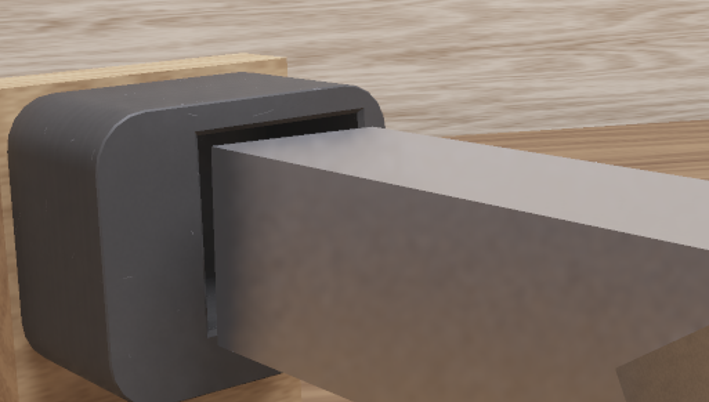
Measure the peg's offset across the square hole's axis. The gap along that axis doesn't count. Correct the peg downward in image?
No

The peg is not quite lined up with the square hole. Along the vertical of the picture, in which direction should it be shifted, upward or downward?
Upward

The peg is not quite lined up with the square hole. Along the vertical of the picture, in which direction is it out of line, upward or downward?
Downward

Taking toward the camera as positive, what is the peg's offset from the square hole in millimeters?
5.8 mm
